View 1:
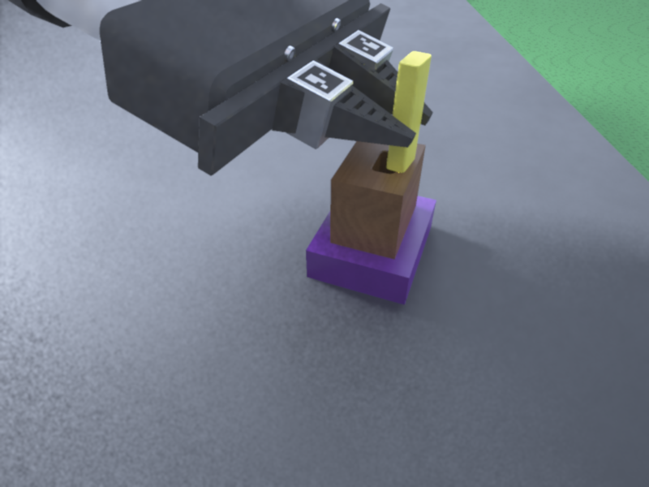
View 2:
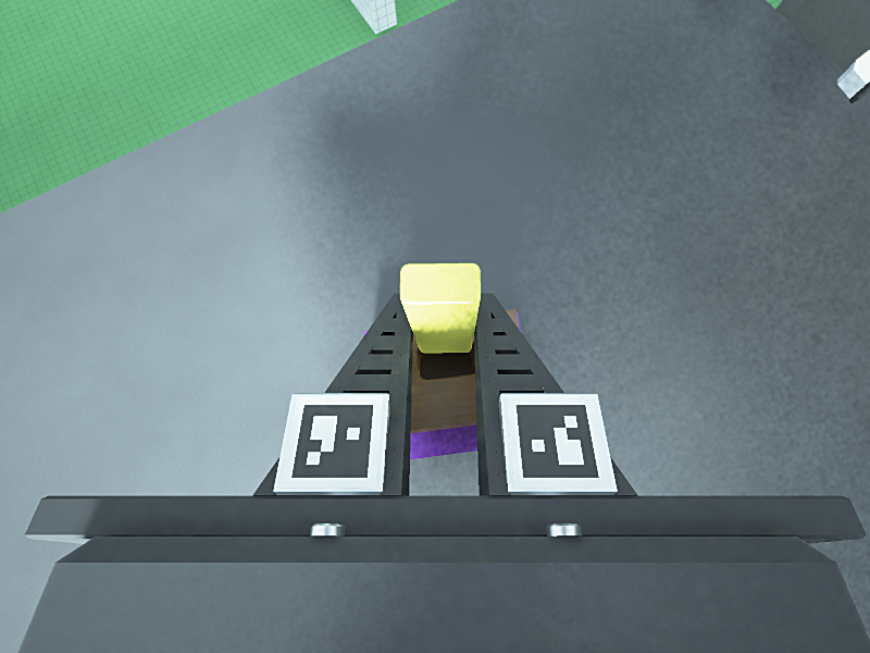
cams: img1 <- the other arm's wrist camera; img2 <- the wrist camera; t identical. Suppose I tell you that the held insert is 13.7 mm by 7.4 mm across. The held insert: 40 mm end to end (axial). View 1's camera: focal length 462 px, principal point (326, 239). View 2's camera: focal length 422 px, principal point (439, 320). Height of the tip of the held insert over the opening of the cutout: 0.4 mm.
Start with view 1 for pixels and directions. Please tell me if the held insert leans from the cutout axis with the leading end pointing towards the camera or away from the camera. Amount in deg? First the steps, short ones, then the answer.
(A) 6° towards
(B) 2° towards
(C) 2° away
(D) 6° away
If it were straight, the held insert would be seen about 58° from end-on
It's seen about 60° from end-on
Its back end leans 60 - 58 = 2° away from the camera, so its leading end points towards the camera
Answer: B
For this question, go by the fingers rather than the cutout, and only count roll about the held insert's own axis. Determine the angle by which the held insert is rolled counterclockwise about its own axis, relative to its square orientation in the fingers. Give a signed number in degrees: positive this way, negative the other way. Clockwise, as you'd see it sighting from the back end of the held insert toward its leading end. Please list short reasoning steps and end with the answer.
Across its leading end, its midline runs from (392, 160) to (409, 165)
Square in the fingers, that would run from (392, 160) to (409, 165)
So it's rolled about 0°
Answer: 0
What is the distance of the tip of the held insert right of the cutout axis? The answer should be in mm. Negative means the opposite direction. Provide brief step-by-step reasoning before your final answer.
Leading end at (400, 163), cutout at (387, 161)
Gap along the axis ≈ 0.4 mm
Pushed straight in, it lands at (400, 164)
Its miss has a component of 13.4 px right
Scale that way ≈ 2.57 px/mm
Offset = 13.4 / 2.57 = 5.2 mm
Answer: 5.2
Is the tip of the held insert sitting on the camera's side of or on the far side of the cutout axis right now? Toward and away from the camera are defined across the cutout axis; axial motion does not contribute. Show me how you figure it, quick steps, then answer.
Leading end at (400, 163), cutout at (387, 161)
Gap along the axis ≈ 0.4 mm
Pushed straight in, it lands at (400, 164)
Its miss has a component of 1.4 px towards the camera
Scale that way ≈ 1.37 px/mm
Offset = 1.4 / 1.37 = 1.0 mm
Answer: camera's side
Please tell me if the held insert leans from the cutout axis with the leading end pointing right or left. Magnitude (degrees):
left, 1°
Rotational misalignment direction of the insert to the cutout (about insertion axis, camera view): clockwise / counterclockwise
clockwise
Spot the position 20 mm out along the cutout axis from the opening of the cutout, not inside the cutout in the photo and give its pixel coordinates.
(392, 114)
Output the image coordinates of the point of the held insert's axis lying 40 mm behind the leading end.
(415, 59)
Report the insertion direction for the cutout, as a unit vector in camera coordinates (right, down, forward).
[0.00, 0.75, 0.67]
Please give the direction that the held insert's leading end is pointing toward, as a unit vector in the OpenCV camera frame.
[-0.02, 0.76, 0.64]
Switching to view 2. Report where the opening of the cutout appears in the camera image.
(448, 359)
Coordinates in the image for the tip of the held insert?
(445, 339)
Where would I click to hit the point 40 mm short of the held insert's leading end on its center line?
(440, 283)
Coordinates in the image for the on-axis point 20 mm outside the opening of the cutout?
(450, 342)
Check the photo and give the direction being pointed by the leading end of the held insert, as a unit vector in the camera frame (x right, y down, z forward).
[0.03, 0.28, 0.96]
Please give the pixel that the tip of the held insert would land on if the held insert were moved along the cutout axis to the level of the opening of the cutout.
(445, 339)
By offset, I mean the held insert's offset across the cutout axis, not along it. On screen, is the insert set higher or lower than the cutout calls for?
higher
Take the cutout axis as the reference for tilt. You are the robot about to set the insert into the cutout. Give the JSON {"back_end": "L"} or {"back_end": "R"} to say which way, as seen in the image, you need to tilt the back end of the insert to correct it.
{"back_end": "R"}
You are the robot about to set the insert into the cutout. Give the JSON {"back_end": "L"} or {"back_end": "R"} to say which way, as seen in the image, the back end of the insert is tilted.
{"back_end": "L"}
